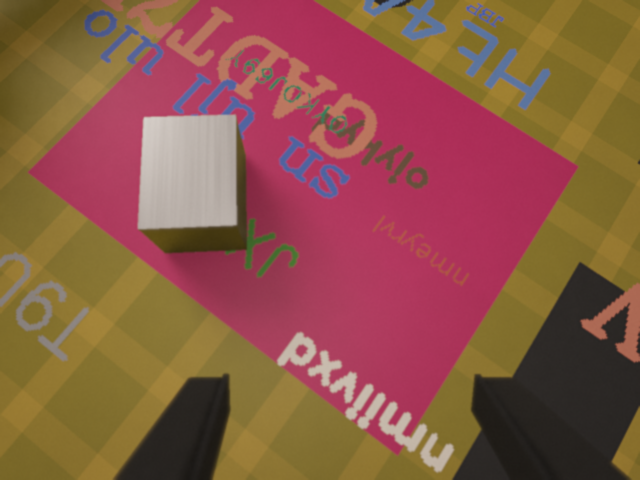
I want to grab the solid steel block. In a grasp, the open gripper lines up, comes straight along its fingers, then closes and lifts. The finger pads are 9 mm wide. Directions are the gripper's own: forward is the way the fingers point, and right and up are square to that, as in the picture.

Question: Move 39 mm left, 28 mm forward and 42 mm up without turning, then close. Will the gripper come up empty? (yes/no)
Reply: yes
